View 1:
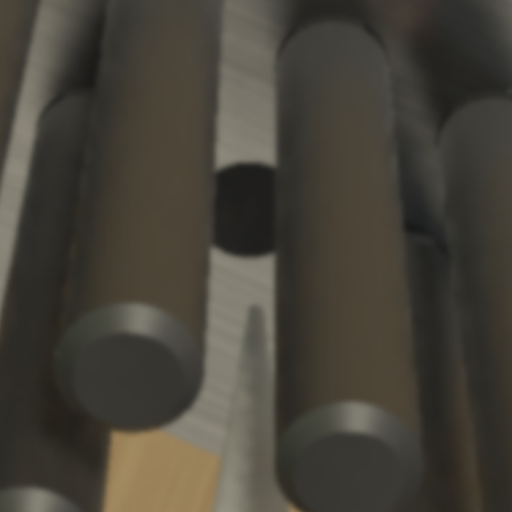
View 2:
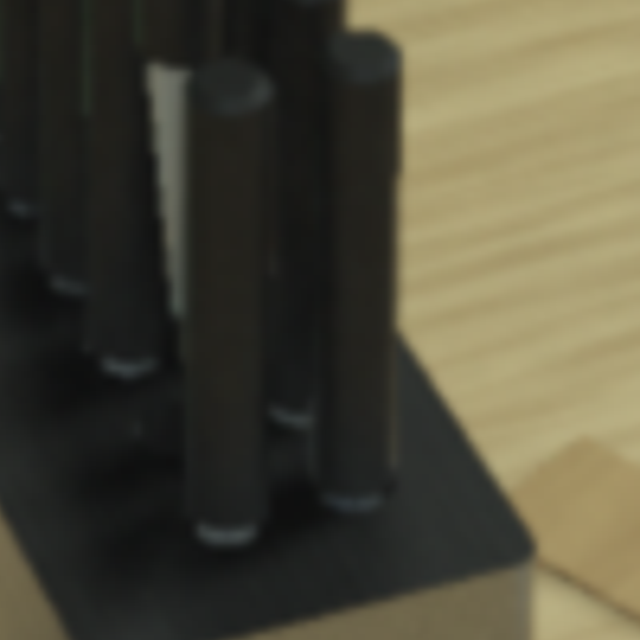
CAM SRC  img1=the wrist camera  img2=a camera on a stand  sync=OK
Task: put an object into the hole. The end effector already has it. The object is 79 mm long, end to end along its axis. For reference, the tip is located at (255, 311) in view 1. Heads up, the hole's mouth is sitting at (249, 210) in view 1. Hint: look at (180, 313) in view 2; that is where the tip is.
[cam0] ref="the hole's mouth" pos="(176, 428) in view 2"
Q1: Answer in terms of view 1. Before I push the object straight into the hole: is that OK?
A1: Yes. It's lined up and straight, so slide it straight in.
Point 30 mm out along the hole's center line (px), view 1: (243, 448)
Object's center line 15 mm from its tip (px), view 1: (252, 439)
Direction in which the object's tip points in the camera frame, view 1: [0.08, -0.45, 0.89]
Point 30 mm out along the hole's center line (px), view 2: (175, 170)
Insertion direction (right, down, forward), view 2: [0.04, 0.84, 0.55]
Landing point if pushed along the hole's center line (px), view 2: (181, 431)
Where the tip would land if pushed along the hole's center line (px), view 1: (257, 211)
